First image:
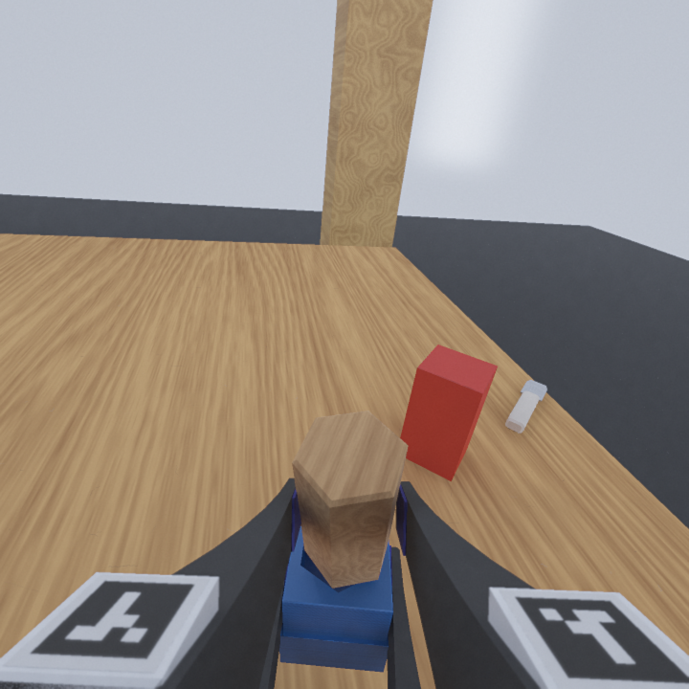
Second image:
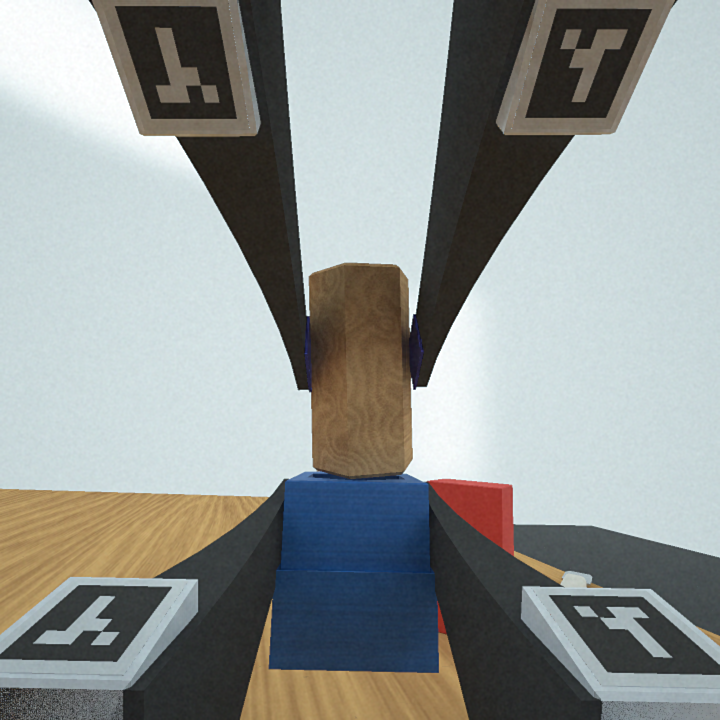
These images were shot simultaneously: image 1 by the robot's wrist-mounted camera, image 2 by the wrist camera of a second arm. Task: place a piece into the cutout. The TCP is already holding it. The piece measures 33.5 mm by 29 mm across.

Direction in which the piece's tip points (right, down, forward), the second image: [0.02, 1.00, -0.02]
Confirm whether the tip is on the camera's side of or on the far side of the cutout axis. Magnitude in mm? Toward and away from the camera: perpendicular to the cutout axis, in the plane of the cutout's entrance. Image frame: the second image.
0 mm
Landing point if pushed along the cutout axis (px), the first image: [347, 548]
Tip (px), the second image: [364, 466]
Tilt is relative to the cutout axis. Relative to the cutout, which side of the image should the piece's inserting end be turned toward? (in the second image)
Left
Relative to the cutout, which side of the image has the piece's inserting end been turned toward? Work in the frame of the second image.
Right
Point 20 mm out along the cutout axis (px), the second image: [357, 413]
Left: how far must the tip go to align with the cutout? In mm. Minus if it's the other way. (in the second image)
3
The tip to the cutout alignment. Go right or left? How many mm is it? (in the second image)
Left, 3 mm
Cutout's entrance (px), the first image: [340, 547]
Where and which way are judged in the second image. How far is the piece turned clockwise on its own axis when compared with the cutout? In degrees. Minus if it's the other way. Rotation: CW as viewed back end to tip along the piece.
17
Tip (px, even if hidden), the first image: [347, 543]
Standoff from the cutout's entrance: 3 mm
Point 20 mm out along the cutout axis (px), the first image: [343, 514]
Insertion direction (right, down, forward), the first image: [-0.05, 0.86, 0.51]
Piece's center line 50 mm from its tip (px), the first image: [350, 474]
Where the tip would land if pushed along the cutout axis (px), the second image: [364, 476]
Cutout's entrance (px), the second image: [356, 476]
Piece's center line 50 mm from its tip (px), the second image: [360, 311]
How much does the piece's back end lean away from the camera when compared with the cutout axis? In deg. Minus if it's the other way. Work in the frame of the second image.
-11
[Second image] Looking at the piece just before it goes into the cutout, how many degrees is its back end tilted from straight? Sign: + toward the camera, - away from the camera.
+11°
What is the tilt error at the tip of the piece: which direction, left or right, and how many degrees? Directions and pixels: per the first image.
Right, 2°
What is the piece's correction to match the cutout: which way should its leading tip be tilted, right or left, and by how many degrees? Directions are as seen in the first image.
Left, 2 degrees
